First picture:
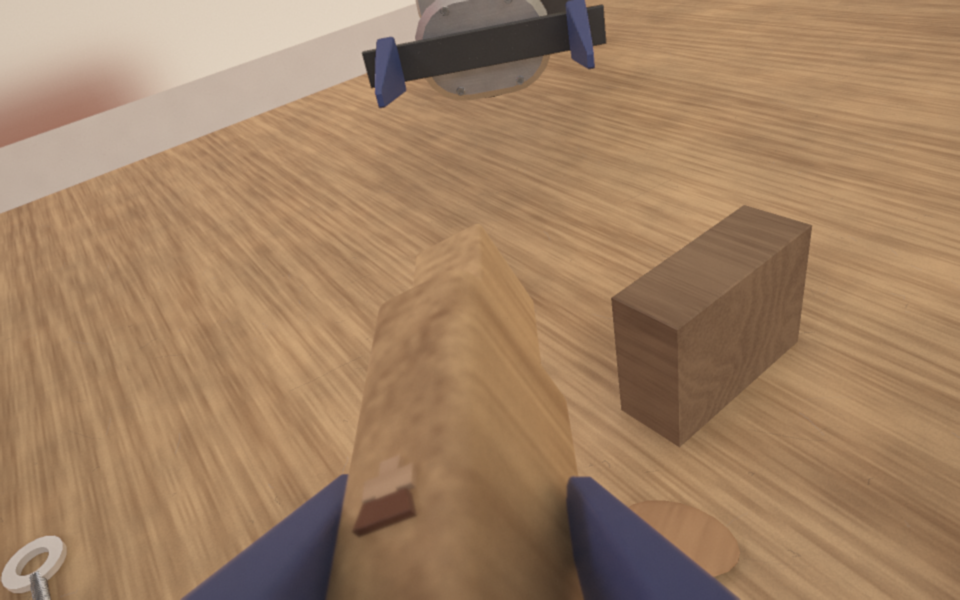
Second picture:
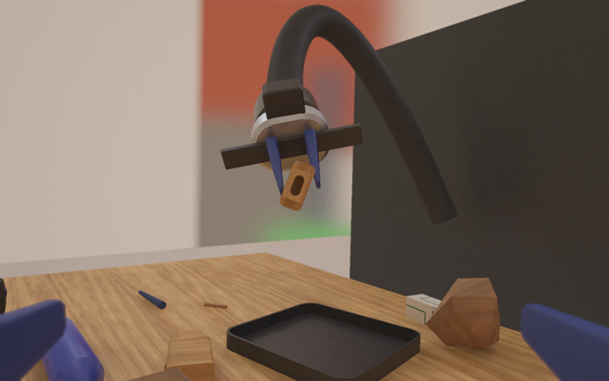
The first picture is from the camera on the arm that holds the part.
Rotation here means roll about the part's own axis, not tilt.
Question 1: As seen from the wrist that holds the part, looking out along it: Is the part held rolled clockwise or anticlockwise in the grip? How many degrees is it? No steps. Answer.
32° anticlockwise
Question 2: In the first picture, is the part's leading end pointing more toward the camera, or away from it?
away
